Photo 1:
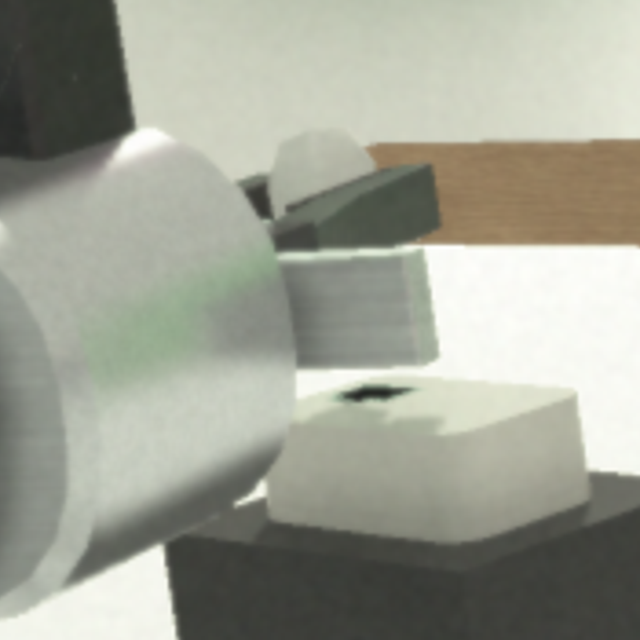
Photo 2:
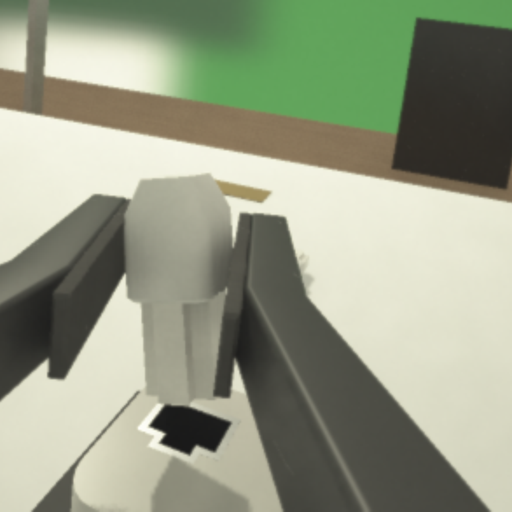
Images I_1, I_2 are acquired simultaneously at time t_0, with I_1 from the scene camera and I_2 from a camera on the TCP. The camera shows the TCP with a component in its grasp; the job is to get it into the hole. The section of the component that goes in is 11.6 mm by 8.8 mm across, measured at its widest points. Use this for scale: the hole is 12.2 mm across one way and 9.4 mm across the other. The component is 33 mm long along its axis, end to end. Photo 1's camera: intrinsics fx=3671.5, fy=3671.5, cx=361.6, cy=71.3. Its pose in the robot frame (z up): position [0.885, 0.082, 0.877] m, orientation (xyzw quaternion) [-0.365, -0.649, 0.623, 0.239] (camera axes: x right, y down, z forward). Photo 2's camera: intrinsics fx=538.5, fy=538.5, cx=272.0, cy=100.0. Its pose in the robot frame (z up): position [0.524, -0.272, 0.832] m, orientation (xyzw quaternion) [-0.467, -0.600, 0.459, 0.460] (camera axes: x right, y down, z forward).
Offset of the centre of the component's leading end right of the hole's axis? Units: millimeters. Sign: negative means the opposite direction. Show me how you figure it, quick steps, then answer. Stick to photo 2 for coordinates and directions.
Tip at (189, 388), hole at (190, 424)
Gap along the axis ≈ 9.4 mm
Pushed straight in, it lands at (184, 441)
Its miss has a component of 4.6 px left
Scale that way ≈ 6.16 px/mm
Offset = 4.6 / 6.16 = 0.7 mm
=> -0.7
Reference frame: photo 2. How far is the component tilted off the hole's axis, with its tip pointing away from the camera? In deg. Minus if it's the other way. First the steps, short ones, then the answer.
If it were straight, the component would be seen about 52° from end-on
It's seen about 67° from end-on
Its upper end leans 67 - 52 = 15° away from the camera, so its tip points towards the camera
=> -15
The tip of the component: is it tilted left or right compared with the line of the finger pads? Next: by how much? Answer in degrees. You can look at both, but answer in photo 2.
Right, 12°
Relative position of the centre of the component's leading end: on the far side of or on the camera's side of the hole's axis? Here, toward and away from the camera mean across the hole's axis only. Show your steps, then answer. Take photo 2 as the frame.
Photo 2: tip at (189, 388), hole at (190, 424)
Photo 1: tip at (353, 340), hole at (376, 392)
Let g be the gap along the axis, d the offset away from photo 2's camera, and s the offset to the right in photo 2
s ≈ -0.7 mm
In photo 2 it looks 4.8 mm out along the axis: 0.76 g + 0.65 d = 4.8
In photo 1 it looks 8.7 mm out along the axis: 0.98 g + 0.17 d - 0.09 s = 8.7
Solving: g = 9.4 mm, d = -3.7 mm
=> Camera's side
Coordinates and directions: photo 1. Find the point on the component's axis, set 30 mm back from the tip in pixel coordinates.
(317, 156)
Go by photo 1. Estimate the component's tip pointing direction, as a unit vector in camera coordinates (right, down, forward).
[0.19, 0.96, -0.20]
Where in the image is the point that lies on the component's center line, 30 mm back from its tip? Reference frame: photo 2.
(177, 196)
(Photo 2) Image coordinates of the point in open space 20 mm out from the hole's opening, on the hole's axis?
(203, 314)
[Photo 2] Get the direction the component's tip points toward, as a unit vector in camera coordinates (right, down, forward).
[0.08, 0.99, -0.08]
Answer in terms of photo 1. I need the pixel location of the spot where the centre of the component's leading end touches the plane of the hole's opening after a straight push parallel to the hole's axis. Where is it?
(361, 398)
